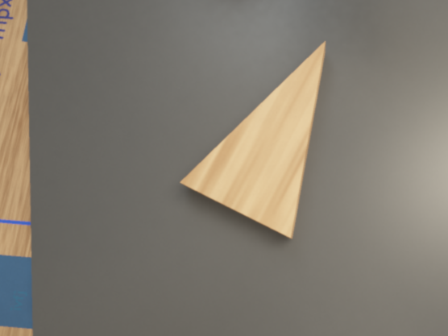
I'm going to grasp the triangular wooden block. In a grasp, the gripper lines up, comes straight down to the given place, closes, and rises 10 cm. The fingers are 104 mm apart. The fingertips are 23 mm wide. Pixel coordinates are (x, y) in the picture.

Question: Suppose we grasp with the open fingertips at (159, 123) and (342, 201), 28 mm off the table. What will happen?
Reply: The fingers miss it, and close on air.
